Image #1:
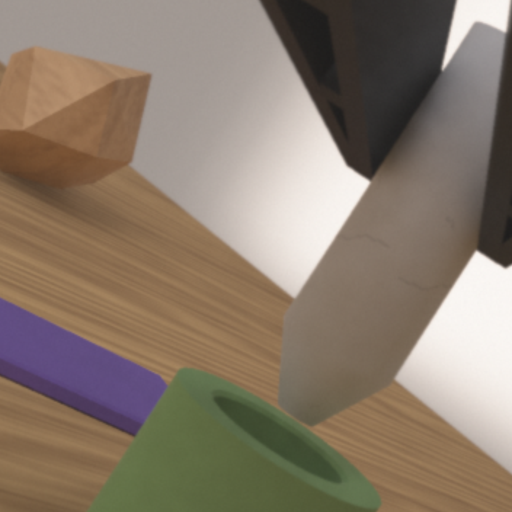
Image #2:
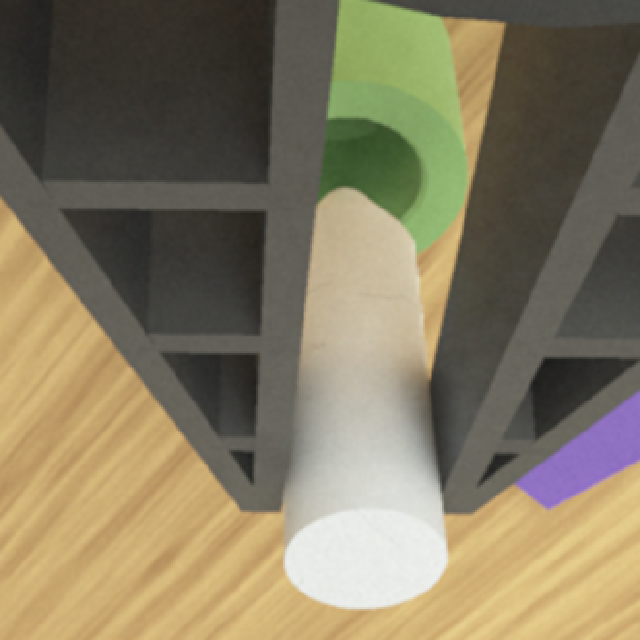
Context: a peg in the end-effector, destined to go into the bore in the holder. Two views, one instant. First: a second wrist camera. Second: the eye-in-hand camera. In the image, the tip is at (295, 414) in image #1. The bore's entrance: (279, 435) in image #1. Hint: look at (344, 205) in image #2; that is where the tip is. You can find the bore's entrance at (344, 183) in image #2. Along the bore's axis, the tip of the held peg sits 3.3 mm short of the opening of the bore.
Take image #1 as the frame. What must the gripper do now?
It's lined up and straight, so slide it straight in.
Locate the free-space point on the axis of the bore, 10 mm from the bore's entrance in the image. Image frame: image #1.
(321, 371)
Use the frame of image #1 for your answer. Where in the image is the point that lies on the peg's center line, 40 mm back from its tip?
(459, 160)
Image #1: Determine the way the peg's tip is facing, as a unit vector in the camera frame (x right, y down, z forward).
[-0.54, 0.84, -0.04]
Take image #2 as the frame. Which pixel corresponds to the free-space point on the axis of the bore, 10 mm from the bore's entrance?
(347, 234)
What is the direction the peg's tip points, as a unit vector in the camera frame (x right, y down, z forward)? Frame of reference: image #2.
[0.00, -0.73, 0.69]
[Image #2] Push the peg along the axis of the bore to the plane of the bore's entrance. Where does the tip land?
(343, 189)
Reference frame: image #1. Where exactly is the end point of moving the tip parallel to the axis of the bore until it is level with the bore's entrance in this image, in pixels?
(281, 435)
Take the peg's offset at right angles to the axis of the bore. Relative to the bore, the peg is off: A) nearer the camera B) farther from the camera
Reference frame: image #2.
B
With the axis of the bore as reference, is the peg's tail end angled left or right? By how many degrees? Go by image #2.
0°
